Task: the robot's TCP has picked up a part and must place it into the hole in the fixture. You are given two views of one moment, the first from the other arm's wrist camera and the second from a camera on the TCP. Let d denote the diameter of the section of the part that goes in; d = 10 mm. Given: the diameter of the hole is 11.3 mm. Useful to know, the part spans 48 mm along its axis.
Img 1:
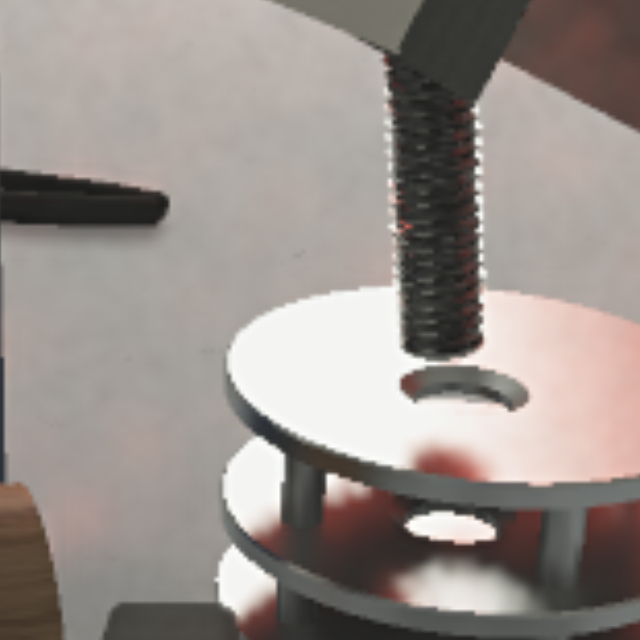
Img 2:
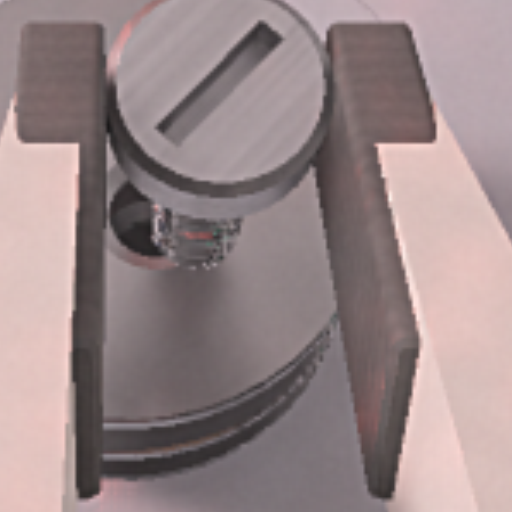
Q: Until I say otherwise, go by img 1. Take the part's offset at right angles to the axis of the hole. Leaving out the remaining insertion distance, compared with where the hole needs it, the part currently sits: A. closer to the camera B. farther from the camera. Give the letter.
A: A

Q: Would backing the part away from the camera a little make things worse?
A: No

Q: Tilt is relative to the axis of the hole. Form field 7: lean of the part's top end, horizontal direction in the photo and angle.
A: Left, 6.6°

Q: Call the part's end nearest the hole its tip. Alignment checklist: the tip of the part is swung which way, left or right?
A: right

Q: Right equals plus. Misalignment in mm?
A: -3 mm

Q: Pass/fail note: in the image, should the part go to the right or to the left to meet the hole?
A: To the right

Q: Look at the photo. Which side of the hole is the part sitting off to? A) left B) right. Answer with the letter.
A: A

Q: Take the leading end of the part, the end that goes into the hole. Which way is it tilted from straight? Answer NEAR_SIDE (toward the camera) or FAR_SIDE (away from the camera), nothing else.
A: FAR_SIDE
